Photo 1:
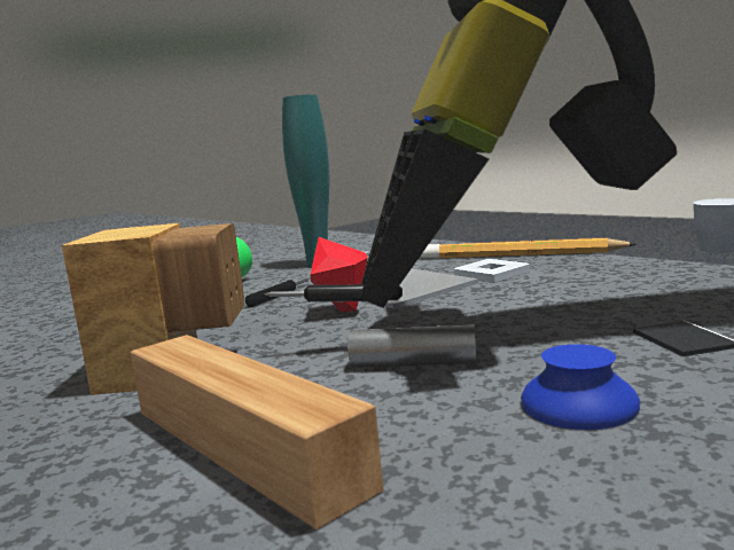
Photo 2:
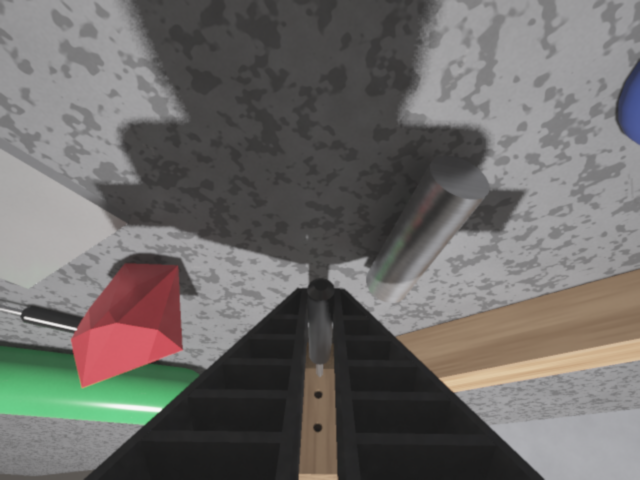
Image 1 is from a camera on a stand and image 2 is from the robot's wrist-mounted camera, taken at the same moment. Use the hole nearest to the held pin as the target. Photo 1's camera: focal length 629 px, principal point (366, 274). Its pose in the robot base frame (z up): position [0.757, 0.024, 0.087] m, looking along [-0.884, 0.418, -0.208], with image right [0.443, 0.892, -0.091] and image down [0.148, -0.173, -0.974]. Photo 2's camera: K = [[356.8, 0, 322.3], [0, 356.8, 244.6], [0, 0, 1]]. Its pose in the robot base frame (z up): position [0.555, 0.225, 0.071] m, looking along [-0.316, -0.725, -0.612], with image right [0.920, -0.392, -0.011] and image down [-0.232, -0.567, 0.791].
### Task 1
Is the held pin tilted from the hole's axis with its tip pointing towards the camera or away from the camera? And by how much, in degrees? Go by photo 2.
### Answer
towards, 5°

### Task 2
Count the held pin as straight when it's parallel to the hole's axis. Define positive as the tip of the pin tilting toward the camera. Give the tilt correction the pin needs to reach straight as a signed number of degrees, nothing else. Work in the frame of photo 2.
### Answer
-5

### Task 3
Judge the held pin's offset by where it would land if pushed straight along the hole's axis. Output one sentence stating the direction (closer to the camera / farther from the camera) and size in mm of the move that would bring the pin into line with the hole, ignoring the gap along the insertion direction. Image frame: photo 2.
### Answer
Move it 3.4 mm closer to the camera.

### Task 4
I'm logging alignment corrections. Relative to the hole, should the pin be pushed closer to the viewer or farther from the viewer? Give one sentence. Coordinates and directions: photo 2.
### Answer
It should be pushed closer to the viewer.

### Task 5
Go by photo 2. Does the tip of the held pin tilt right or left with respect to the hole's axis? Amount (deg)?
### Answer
right, 2°

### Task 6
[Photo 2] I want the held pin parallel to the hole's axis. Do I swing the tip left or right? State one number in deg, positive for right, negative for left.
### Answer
-2
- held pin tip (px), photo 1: (263, 294)
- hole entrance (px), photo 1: (236, 289)
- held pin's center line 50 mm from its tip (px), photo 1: (379, 292)
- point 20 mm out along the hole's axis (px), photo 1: (283, 284)
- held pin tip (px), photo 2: (319, 377)
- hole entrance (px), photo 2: (318, 394)
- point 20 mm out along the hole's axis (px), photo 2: (319, 378)
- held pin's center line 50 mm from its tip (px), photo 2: (320, 305)
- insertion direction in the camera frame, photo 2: [-0.04, 0.61, 0.79]
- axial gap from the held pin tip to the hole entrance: 11.2 mm
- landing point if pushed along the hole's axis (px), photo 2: (318, 385)
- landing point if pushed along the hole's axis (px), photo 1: (237, 296)

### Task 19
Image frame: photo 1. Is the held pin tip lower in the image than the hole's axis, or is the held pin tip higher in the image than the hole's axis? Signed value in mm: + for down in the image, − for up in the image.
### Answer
3.3

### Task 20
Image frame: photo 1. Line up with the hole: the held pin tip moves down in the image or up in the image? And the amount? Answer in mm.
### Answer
up, 3.3 mm
